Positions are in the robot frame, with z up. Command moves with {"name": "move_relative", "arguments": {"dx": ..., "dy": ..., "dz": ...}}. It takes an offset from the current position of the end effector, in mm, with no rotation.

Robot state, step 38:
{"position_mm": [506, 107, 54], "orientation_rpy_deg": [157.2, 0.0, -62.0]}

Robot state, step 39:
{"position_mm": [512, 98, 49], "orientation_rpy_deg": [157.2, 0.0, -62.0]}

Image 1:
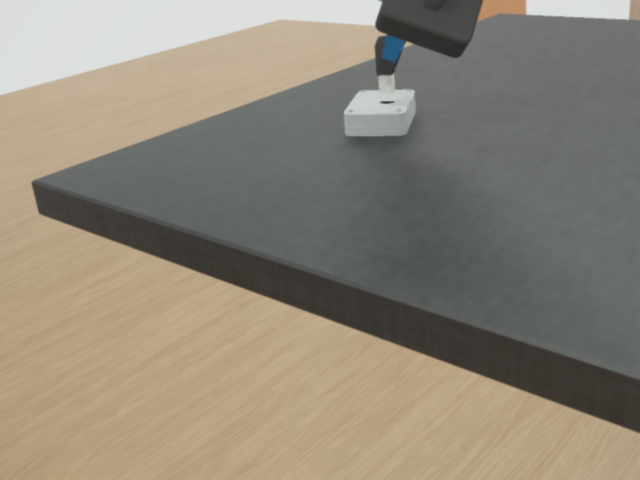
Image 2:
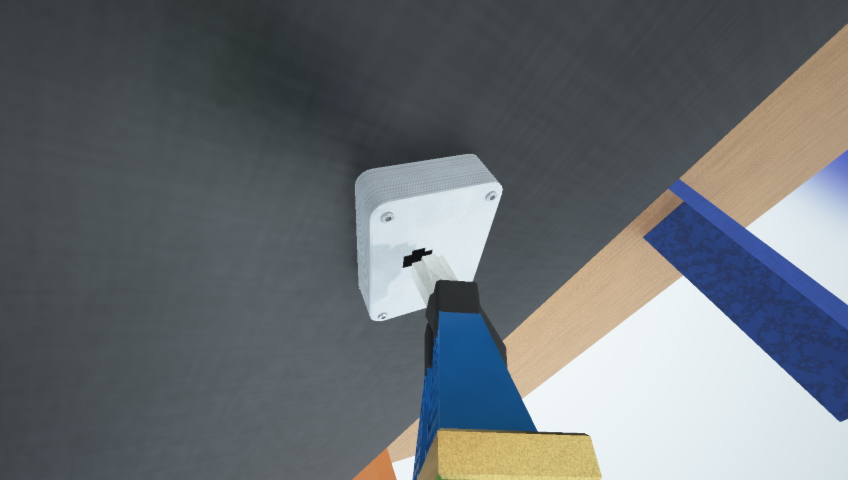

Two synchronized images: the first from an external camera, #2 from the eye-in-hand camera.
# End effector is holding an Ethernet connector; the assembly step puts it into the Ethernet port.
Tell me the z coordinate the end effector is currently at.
49
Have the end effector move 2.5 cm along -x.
{"name": "move_relative", "arguments": {"dx": -25, "dy": 0, "dz": 0}}
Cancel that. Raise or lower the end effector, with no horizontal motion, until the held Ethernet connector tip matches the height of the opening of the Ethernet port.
{"name": "move_relative", "arguments": {"dx": 0, "dy": 0, "dz": -11}}
